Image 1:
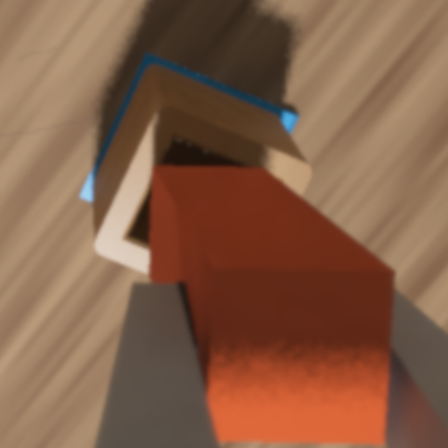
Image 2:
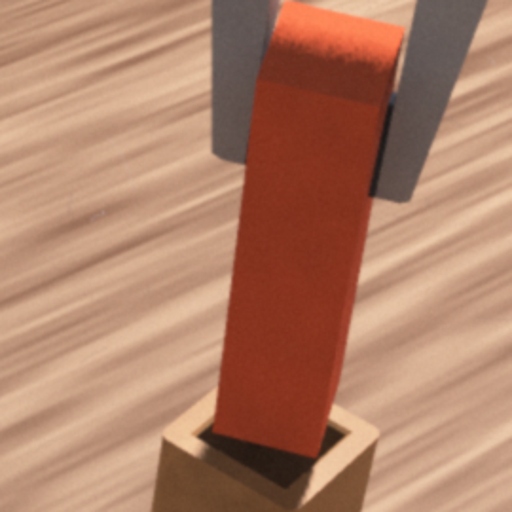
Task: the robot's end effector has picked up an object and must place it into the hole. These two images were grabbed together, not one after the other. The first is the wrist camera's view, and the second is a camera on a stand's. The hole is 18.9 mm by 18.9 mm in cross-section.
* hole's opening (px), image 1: (201, 209)
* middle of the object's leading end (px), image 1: (206, 222)
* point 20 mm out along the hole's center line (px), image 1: (214, 252)
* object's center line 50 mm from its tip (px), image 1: (253, 290)
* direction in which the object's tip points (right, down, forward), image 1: [0.02, -0.19, 0.98]
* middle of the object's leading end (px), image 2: (276, 405)
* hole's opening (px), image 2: (272, 433)
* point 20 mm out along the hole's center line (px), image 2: (289, 343)
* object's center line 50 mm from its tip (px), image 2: (309, 198)
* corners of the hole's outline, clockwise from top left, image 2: (195, 434), (258, 382), (347, 432), (286, 486)
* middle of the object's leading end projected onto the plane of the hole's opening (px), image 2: (271, 433)
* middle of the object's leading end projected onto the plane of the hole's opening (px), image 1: (202, 209)
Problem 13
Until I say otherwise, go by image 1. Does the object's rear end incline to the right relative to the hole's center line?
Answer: yes
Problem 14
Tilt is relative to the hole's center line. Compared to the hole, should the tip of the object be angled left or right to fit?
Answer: Right.
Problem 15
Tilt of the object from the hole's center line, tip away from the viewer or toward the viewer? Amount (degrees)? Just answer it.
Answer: away, 9 degrees
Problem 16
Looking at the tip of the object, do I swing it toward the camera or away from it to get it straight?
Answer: Toward
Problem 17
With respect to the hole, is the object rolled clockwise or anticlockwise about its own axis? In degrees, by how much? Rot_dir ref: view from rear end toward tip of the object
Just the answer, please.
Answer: anticlockwise, 22 degrees
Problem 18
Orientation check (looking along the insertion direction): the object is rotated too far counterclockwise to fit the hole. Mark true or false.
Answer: True
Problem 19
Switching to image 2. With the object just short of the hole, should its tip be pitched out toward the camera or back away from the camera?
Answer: Out toward the camera
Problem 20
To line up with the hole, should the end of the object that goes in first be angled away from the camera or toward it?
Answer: toward
